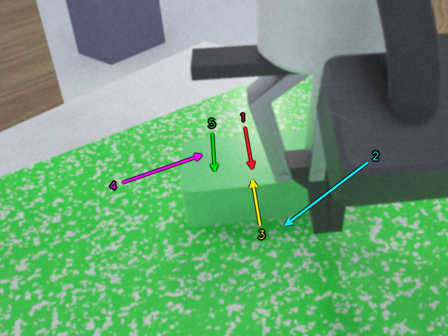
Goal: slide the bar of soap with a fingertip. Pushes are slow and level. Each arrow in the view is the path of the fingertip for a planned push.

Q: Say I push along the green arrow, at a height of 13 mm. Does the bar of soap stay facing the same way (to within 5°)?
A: No.
